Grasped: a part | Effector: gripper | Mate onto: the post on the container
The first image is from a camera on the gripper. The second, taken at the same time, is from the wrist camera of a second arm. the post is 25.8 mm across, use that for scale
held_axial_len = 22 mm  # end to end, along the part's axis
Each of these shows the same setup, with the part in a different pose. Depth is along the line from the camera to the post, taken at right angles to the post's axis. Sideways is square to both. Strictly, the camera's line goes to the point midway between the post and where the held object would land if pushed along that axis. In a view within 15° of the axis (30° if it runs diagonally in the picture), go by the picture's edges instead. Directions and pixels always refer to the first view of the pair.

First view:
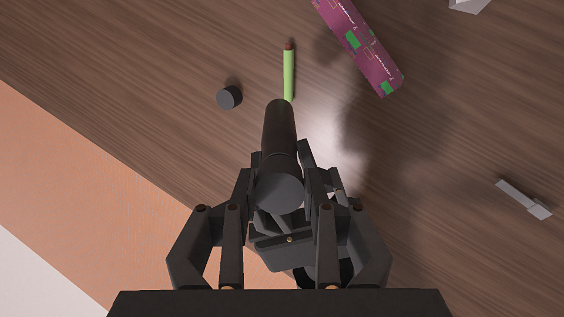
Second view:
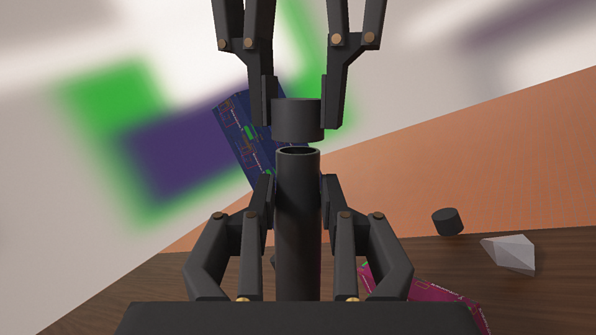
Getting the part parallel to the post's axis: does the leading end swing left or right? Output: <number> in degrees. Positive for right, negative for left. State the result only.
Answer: 0
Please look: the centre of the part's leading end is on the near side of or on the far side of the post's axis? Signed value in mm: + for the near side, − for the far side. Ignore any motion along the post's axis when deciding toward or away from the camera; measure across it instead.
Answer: 0.0
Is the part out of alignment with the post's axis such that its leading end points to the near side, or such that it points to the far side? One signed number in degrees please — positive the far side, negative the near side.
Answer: 0

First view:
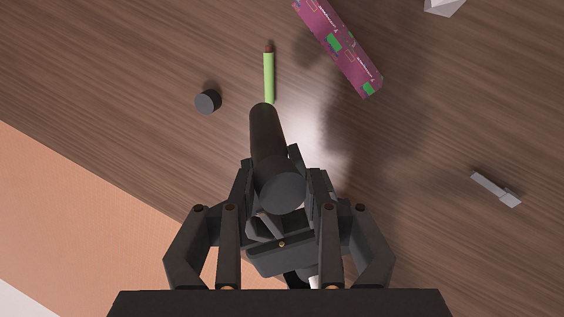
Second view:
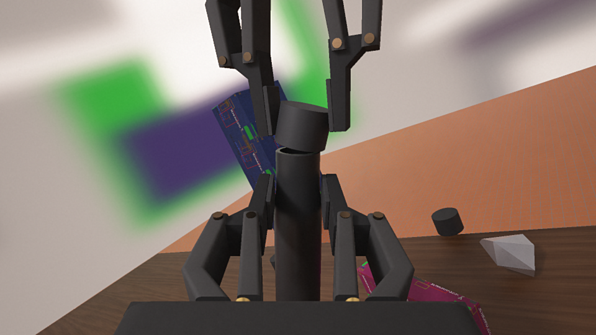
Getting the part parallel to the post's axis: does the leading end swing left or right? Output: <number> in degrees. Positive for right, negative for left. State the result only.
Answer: 11
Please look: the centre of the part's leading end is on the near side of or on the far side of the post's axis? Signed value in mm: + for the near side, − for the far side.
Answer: 3.0
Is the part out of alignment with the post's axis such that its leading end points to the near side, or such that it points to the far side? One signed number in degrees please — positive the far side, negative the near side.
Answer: -2

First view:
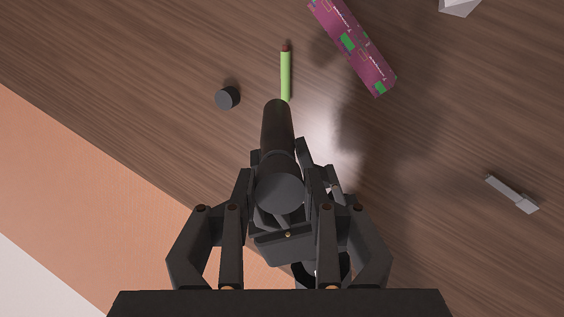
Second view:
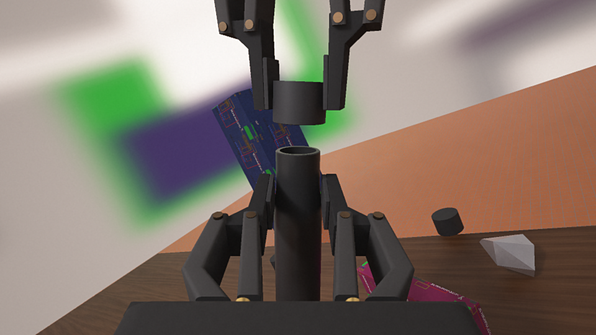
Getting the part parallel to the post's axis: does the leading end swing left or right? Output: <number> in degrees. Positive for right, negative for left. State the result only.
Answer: 2
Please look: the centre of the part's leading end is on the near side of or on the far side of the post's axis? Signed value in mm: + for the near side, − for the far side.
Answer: 2.4
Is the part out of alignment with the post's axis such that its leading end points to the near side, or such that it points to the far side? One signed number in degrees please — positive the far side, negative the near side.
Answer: 0

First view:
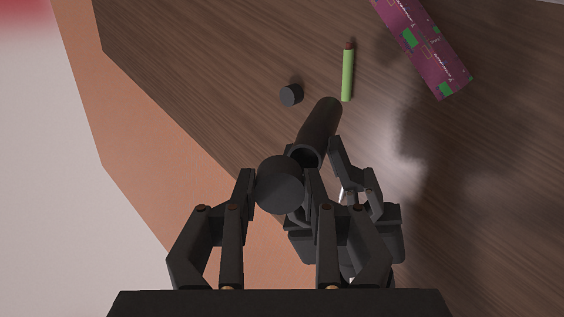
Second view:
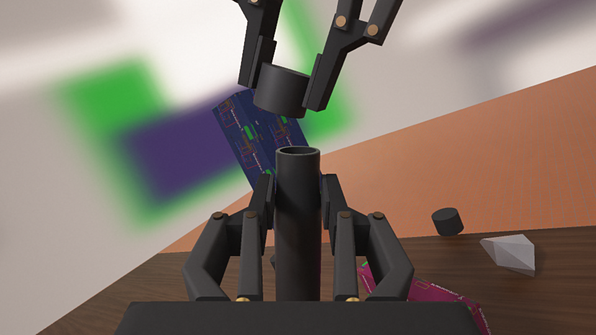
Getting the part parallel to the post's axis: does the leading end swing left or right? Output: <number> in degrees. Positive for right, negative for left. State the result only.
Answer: 16
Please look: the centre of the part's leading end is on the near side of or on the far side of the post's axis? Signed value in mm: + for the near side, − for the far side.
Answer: -4.7

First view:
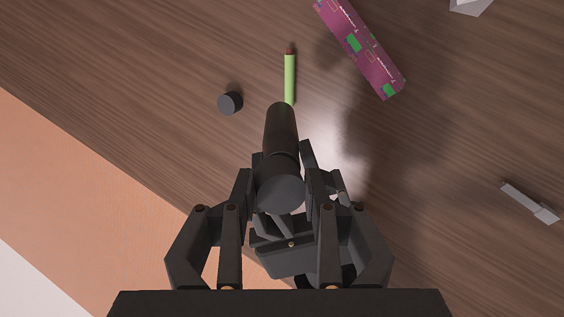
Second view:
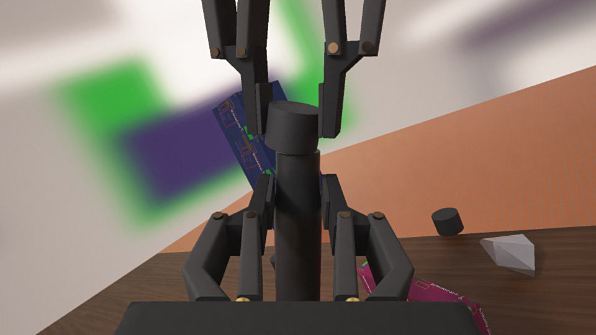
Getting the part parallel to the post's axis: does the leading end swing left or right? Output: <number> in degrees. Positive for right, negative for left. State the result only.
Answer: 10
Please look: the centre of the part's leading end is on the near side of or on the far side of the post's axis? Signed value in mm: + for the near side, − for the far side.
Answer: -2.3
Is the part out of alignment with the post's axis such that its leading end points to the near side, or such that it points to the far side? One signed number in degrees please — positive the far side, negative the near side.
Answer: -5

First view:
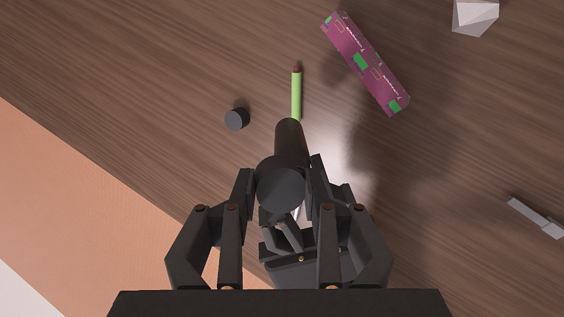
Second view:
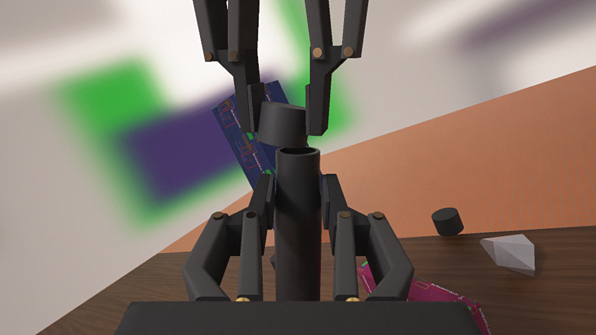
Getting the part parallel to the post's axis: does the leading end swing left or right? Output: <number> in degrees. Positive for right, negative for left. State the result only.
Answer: 9
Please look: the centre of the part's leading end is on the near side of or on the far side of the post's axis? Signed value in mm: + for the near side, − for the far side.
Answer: 7.2
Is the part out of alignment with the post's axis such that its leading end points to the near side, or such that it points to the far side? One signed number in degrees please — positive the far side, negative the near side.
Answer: 2
